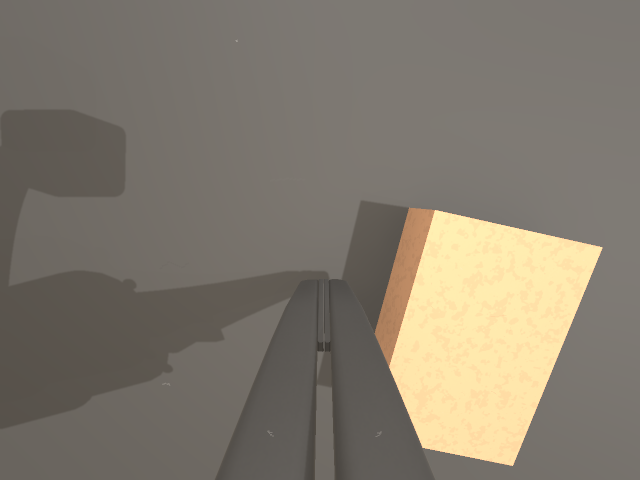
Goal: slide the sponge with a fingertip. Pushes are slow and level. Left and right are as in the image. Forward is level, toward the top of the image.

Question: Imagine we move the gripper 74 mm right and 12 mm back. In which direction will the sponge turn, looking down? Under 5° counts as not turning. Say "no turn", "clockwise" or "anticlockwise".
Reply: clockwise

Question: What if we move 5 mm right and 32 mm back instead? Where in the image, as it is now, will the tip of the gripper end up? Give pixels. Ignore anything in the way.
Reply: [333, 350]

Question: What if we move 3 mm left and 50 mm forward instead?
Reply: [317, 166]
